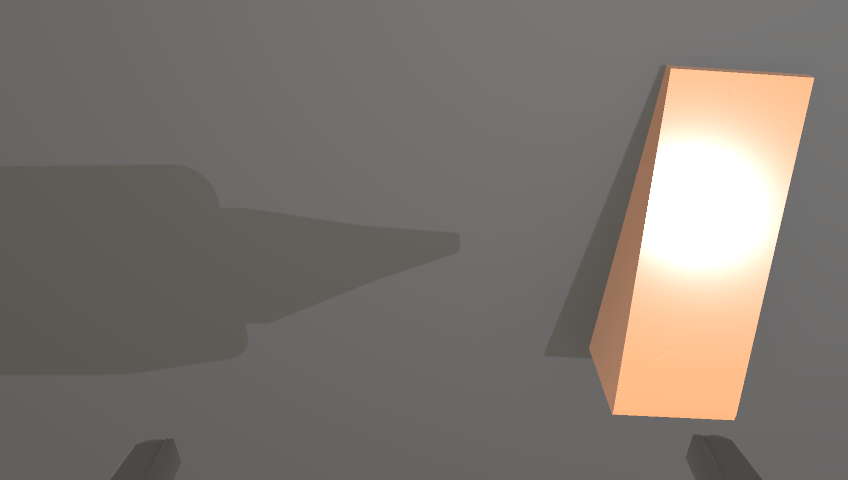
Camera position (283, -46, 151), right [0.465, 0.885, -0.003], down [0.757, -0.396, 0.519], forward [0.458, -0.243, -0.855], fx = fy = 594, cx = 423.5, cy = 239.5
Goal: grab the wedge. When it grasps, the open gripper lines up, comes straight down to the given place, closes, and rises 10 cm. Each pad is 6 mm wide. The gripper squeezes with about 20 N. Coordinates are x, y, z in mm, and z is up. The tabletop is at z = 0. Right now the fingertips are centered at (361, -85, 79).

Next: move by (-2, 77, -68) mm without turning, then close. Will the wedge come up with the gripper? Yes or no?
No
